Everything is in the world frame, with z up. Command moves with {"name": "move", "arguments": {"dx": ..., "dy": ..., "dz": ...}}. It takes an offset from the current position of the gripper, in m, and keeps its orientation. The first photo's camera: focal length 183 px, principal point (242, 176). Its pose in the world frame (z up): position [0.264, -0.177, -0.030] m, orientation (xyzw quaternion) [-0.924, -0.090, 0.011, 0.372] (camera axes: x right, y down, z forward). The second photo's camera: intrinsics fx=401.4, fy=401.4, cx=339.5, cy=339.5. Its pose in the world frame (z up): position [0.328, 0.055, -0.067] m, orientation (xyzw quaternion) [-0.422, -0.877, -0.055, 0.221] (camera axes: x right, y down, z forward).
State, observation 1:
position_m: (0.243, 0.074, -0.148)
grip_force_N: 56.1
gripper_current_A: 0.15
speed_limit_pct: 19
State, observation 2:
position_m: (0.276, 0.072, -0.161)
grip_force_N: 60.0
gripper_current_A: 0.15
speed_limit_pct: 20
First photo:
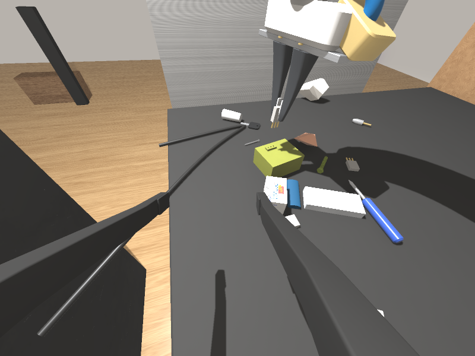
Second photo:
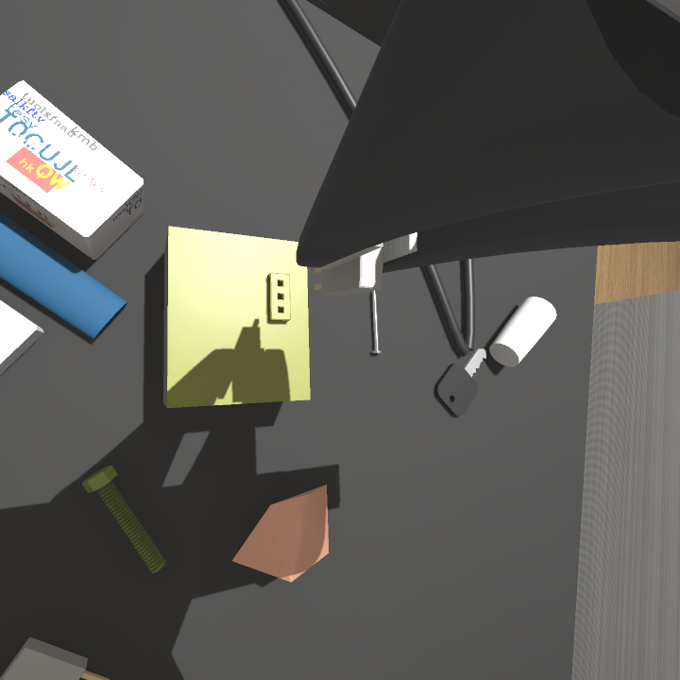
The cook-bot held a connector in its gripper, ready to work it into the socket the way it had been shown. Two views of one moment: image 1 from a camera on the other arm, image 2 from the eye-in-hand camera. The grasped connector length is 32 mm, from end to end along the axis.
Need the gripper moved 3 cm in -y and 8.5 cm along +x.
{"name": "move", "arguments": {"dx": 0.085, "dy": -0.030, "dz": 0.000}}

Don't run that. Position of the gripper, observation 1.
(0.243, 0.074, -0.148)
